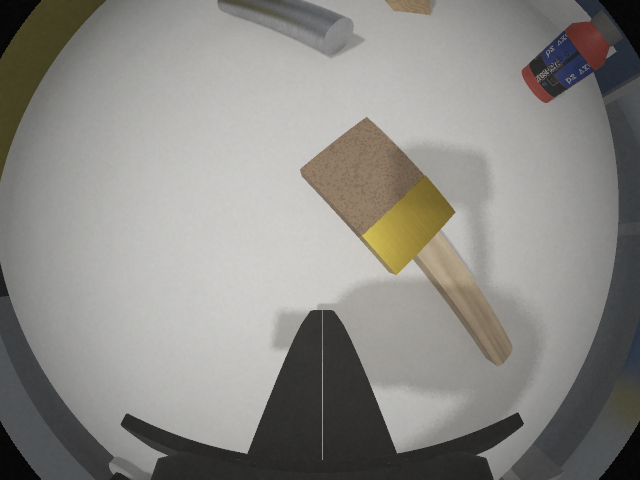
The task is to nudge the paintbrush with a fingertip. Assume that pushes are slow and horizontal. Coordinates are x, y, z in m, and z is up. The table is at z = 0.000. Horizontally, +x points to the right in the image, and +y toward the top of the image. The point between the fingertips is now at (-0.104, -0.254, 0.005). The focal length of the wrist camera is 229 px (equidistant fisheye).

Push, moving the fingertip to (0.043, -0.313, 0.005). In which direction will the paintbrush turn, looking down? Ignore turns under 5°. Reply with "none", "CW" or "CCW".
none
